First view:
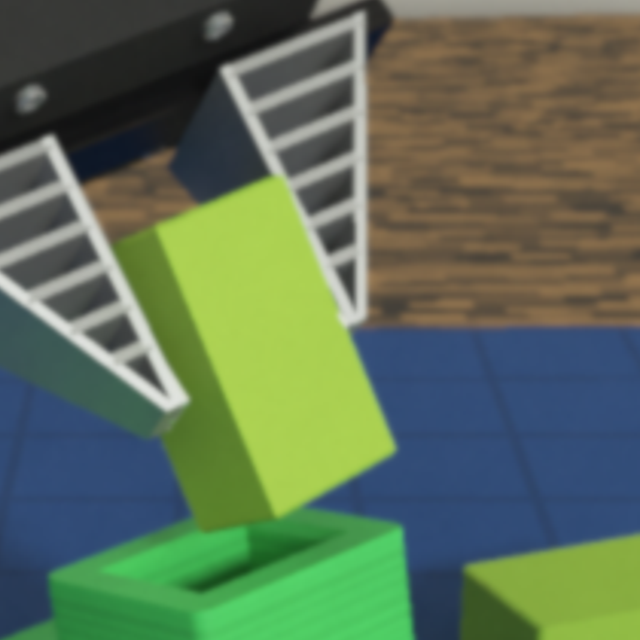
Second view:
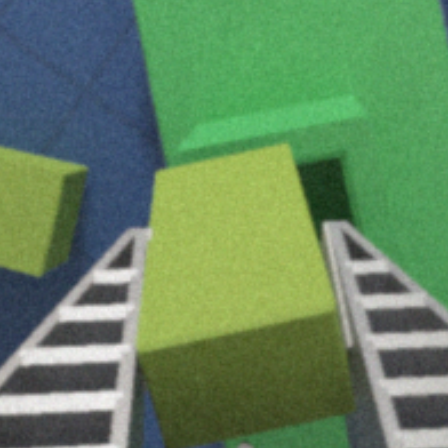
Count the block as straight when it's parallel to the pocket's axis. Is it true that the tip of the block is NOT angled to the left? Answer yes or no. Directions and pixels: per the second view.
no
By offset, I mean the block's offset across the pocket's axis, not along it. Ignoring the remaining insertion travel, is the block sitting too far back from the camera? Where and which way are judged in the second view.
No.
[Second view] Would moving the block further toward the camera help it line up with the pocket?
No
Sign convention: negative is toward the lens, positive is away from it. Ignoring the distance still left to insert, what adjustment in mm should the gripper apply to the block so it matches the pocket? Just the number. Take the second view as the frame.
3.9
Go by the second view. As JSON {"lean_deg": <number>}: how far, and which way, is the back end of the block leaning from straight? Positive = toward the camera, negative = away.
{"lean_deg": -12.4}
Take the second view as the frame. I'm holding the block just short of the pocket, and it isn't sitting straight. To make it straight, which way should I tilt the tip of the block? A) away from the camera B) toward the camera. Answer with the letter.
A
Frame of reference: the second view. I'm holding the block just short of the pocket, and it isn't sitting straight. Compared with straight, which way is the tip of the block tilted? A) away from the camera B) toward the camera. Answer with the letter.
B
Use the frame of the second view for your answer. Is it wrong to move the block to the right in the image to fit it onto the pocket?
No
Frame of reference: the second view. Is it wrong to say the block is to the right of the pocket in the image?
Yes
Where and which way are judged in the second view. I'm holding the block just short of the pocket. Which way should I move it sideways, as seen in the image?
Right.
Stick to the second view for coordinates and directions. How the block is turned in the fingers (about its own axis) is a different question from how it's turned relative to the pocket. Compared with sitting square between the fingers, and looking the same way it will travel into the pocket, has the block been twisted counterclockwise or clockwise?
counterclockwise
